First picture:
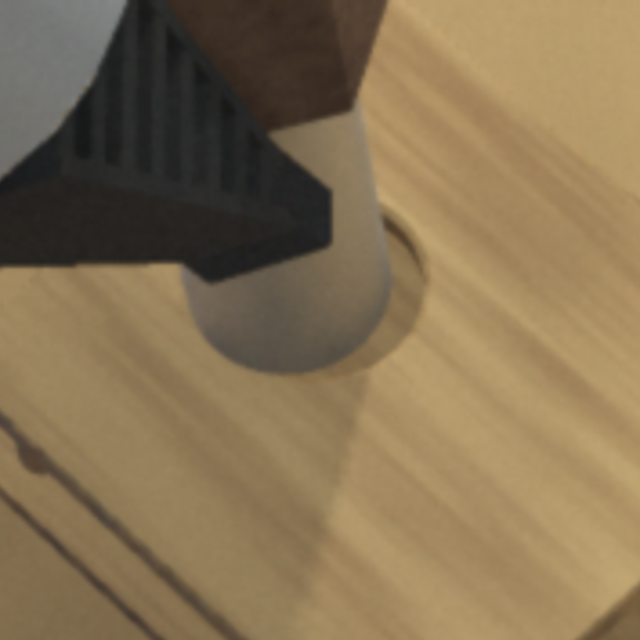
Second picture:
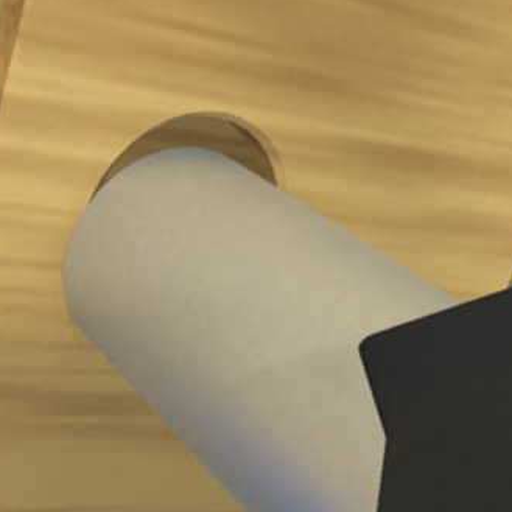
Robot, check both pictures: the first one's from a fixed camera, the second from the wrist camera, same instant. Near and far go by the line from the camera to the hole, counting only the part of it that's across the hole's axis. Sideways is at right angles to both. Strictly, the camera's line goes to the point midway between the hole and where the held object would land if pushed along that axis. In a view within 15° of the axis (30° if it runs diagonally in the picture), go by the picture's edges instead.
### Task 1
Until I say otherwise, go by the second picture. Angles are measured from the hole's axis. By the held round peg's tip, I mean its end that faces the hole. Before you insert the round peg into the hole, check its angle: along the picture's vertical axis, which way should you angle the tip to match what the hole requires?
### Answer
Down
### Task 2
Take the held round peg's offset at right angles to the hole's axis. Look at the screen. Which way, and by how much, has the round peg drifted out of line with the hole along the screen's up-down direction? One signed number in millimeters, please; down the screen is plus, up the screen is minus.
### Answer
+2.8 mm
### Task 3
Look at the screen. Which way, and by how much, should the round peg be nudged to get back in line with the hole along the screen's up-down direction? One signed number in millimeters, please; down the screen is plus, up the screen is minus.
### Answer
-2.8 mm
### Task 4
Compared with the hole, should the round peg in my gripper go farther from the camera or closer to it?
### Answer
It should go farther from the camera.
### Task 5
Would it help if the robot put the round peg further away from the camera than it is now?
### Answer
Yes
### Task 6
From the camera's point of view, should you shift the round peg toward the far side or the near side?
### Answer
The far side
